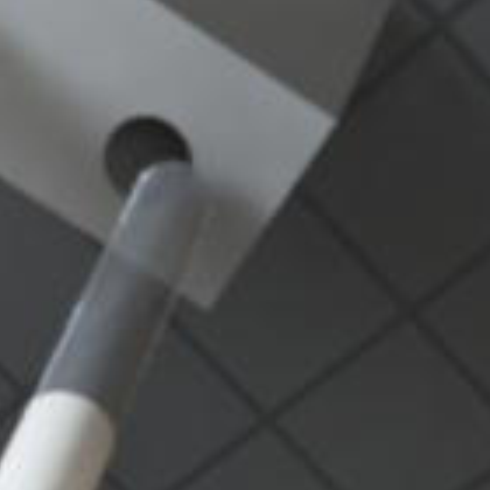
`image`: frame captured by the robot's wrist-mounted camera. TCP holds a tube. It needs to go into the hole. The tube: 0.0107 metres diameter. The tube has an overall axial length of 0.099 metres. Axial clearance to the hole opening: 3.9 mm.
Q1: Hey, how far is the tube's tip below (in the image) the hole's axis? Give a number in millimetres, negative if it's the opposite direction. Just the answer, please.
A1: 2.4
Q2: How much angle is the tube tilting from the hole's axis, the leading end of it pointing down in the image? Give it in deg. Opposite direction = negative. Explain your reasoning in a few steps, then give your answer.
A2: Leading end at [176, 193]
50 mm back along its center line: [67, 433]
If it were straight, that would be at [71, 361]
The difference has a component of 77.4 px down in the image
At about 7.89 px/mm, that's 77.4 / 7.89 = 9.8 mm
Its back end leans asin(9.8 / 50) = 11° that way, so its leading end points up in the image
So: -11
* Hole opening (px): [147, 161]
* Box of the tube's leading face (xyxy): [142, 161, 211, 225]
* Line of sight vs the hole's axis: 24°
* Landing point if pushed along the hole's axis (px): [183, 183]
